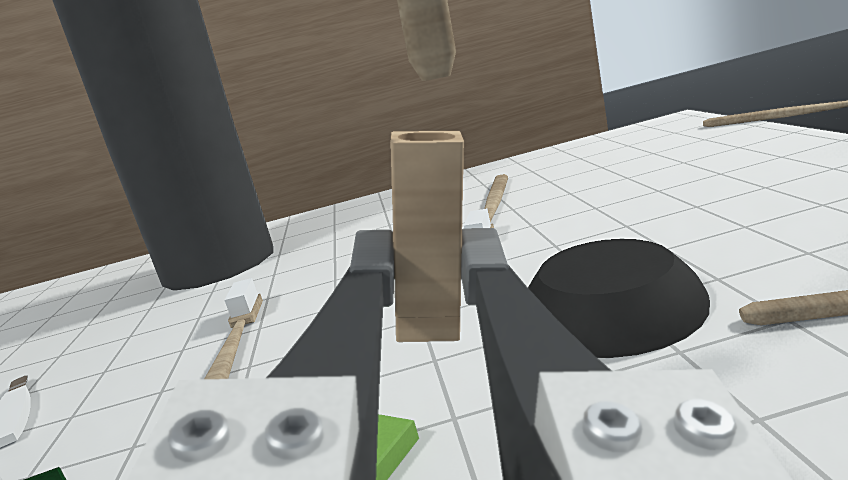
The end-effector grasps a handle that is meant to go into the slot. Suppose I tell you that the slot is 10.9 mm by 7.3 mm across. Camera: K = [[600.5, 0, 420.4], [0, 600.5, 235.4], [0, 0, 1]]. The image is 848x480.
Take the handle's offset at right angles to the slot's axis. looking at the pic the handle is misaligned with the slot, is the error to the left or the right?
to the right
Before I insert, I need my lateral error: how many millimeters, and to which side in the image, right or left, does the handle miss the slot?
2 mm, right
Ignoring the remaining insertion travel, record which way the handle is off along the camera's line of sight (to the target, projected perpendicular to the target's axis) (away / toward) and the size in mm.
Away, 2 mm
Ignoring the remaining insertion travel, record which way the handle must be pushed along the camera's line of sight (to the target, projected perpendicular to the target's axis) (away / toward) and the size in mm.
Toward, 2 mm
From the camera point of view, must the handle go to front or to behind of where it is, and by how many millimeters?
To front, 2 mm
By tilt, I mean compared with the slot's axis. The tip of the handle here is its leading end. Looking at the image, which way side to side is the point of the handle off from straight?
Right
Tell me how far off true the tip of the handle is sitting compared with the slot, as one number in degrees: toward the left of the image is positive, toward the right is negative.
-10.8°
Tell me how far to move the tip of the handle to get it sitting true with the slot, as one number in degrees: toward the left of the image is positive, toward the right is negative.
10.8°
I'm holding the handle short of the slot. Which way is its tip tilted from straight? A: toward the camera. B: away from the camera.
A
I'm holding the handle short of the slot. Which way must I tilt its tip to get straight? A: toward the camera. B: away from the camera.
B
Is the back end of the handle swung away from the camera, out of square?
Yes
